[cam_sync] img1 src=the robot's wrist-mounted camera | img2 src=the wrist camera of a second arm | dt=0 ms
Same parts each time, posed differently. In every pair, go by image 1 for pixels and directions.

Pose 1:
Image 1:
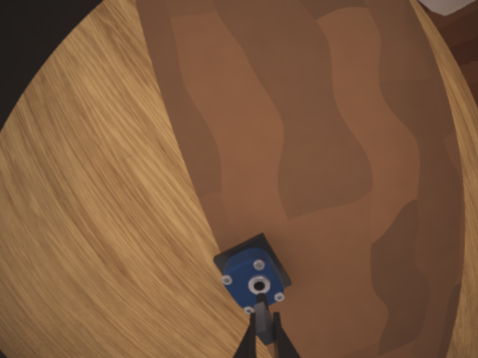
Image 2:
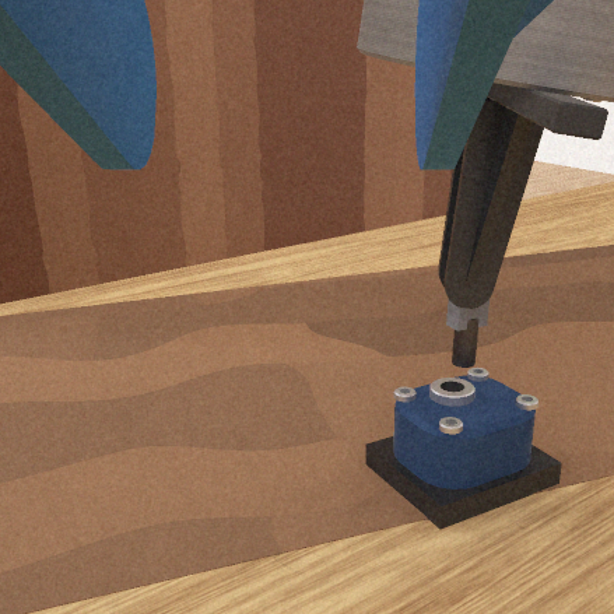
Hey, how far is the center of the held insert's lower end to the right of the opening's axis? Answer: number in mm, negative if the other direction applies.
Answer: 0.8

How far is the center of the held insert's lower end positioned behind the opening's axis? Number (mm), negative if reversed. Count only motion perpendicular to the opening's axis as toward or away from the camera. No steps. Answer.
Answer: 3.2

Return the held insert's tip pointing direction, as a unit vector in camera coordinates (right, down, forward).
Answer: [-0.02, -0.19, 0.98]

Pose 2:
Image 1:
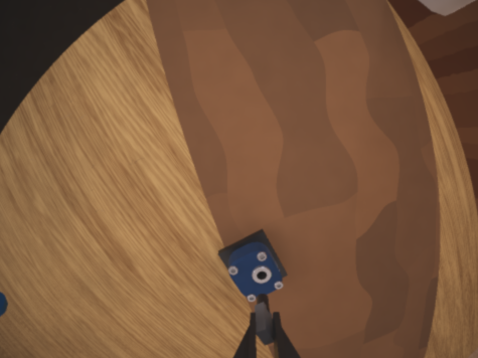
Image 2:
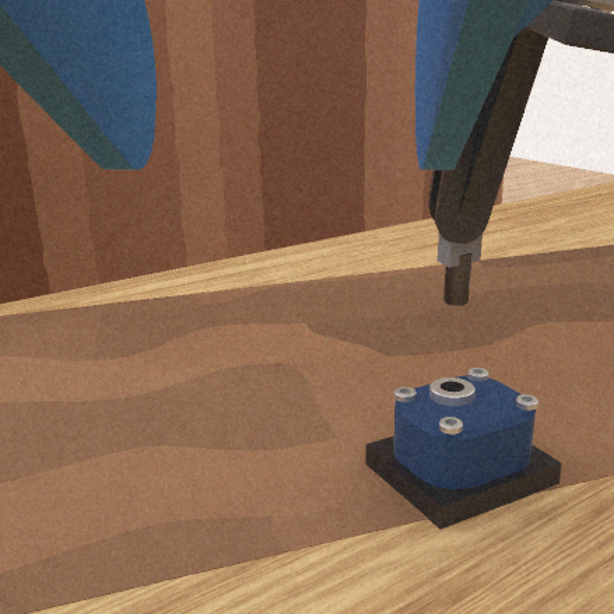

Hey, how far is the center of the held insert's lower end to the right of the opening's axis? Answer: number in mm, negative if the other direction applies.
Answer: -3.0

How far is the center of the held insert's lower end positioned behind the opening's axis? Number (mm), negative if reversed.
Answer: -1.8

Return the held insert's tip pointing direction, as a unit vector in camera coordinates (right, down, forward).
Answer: [0.00, -0.15, 0.99]

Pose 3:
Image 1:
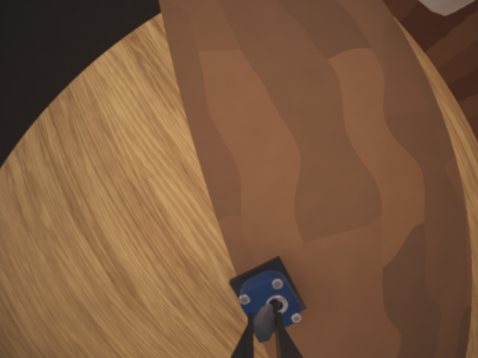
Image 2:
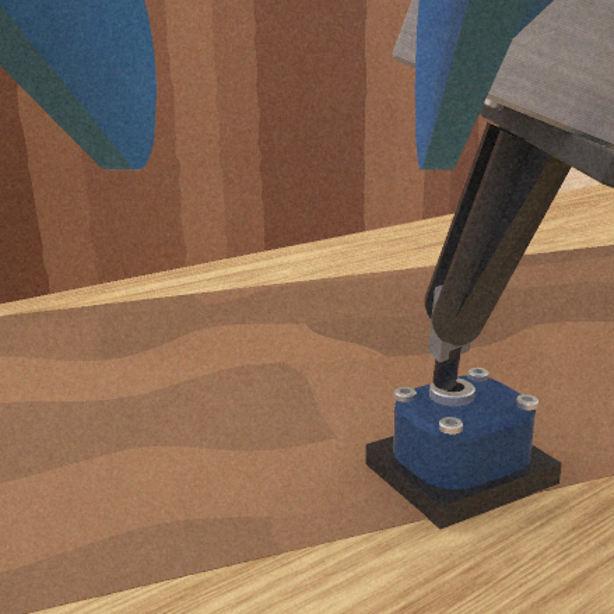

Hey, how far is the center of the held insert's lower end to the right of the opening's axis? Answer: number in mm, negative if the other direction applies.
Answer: -1.0

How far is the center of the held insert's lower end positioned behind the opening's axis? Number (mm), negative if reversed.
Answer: -3.2

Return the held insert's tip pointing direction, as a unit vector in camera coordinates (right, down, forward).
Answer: [0.29, 0.04, 0.96]

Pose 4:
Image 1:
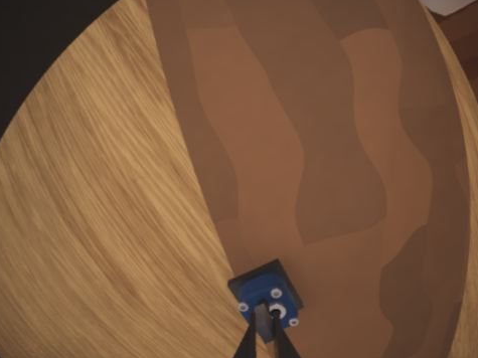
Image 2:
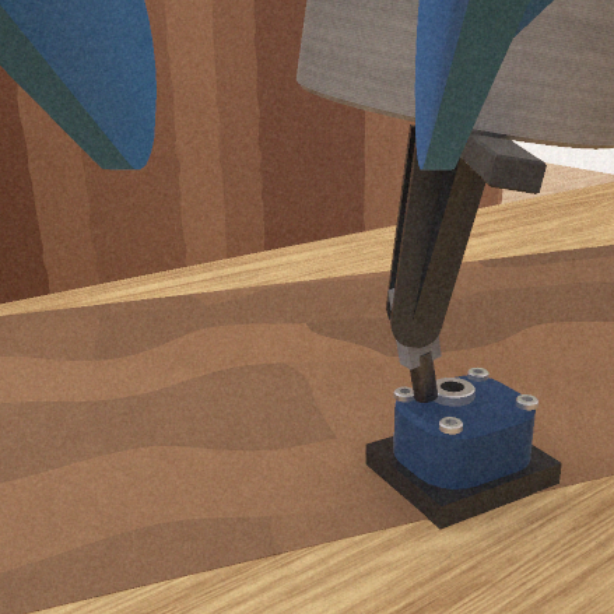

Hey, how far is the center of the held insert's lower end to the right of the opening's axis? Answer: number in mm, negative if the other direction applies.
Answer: -6.9

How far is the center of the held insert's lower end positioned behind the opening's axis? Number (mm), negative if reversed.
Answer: -10.4

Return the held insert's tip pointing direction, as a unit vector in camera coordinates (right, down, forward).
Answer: [0.01, 0.02, 1.00]
